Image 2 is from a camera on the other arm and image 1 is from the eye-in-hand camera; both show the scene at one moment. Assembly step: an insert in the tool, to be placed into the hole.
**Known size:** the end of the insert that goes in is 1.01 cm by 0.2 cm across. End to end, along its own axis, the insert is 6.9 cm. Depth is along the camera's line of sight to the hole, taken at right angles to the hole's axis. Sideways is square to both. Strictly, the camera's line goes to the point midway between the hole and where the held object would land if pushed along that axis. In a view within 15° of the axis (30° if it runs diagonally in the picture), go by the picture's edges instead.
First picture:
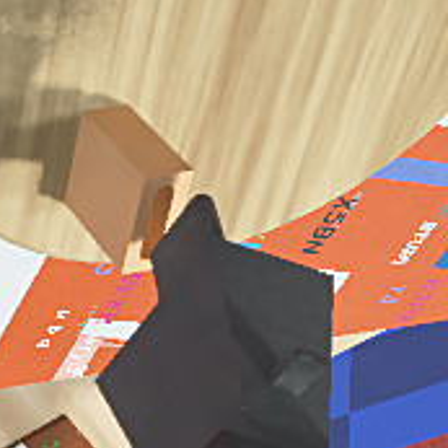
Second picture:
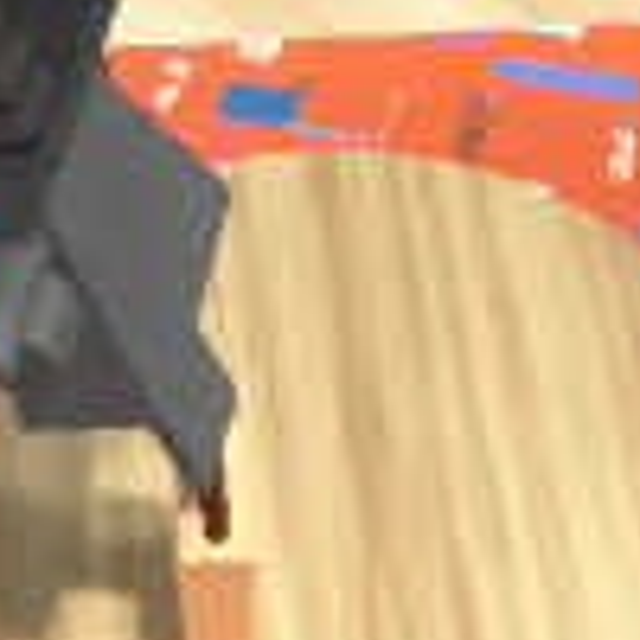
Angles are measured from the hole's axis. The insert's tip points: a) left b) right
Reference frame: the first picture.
b
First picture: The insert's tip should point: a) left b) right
a
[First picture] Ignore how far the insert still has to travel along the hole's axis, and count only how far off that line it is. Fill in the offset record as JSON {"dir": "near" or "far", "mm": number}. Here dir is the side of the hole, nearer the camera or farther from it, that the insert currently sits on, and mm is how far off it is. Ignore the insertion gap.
{"dir": "near", "mm": 1}
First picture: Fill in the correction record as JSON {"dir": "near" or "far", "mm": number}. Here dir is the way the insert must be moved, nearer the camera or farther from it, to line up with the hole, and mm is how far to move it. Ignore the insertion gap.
{"dir": "far", "mm": 1}
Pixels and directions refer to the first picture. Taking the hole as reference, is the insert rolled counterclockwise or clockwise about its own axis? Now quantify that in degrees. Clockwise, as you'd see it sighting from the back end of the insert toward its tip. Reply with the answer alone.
clockwise, 18°
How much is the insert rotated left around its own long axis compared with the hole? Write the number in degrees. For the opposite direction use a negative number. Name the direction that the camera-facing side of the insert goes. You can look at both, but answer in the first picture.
-18
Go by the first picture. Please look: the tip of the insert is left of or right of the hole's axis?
right
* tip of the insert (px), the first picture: x=180, y=227
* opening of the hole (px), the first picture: x=156, y=223
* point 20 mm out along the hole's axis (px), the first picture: x=274, y=354
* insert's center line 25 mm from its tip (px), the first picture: x=224, y=405
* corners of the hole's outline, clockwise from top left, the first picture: x=156, y=187, x=177, y=184, x=157, y=258, x=137, y=261
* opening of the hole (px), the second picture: x=212, y=489
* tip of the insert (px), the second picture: x=215, y=441
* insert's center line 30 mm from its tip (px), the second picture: x=43, y=169
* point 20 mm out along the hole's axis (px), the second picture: x=214, y=302
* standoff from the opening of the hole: 3 mm
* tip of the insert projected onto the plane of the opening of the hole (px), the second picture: x=214, y=469
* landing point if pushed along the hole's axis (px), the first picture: x=163, y=208
